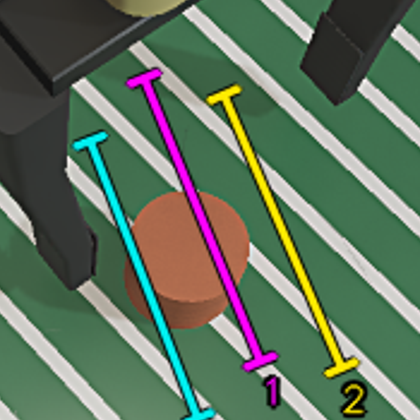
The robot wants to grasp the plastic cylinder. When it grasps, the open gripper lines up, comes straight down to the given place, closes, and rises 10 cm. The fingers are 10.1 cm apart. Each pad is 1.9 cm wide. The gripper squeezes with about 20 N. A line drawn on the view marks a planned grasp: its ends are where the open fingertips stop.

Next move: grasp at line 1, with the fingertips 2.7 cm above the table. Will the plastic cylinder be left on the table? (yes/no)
yes
